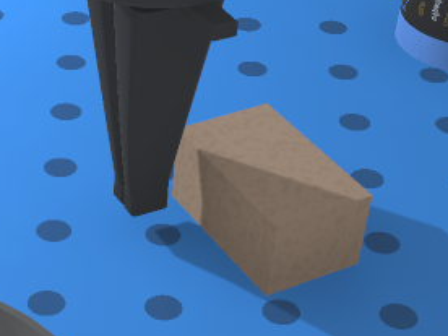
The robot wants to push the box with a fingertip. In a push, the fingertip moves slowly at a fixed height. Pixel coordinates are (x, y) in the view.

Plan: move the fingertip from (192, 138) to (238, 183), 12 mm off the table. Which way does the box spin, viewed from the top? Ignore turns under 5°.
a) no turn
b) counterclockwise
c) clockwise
a
